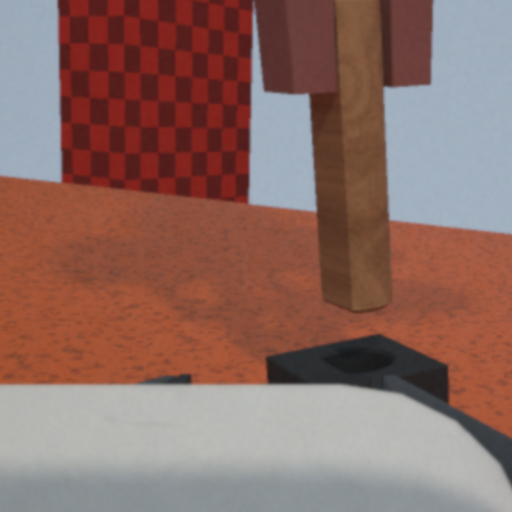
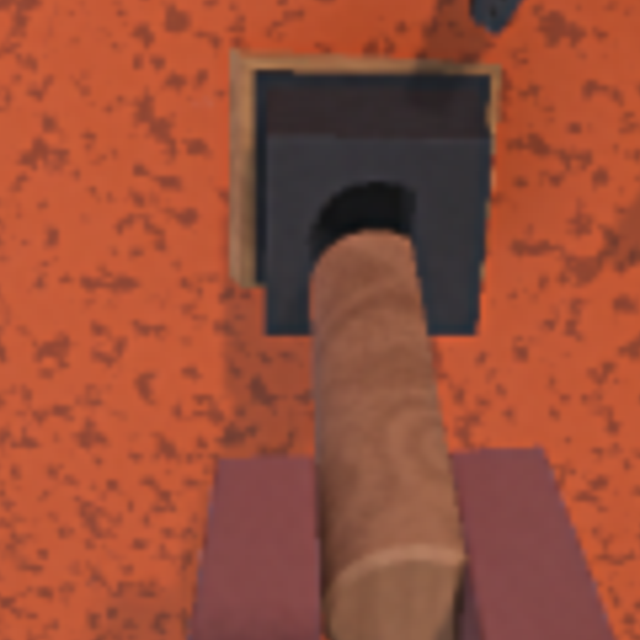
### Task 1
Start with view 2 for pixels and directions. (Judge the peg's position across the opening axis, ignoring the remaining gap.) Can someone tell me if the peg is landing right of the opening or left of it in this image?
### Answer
It's landing left of it.

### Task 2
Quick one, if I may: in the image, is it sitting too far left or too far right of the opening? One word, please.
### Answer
left

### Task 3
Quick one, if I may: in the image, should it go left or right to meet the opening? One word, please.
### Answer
right
